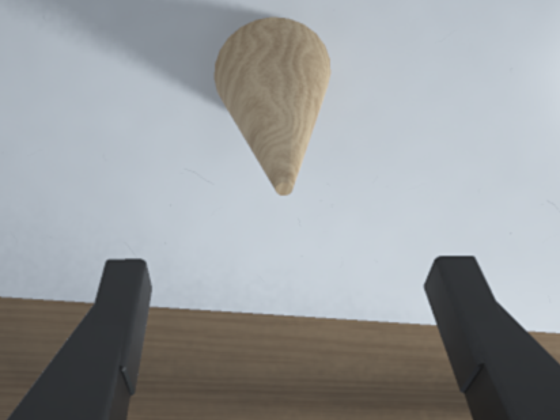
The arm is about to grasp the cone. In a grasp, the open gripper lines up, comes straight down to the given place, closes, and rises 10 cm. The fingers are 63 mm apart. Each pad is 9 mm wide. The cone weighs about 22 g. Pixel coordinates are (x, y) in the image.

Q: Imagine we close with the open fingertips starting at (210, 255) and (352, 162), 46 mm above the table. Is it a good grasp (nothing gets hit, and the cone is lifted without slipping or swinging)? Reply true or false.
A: false
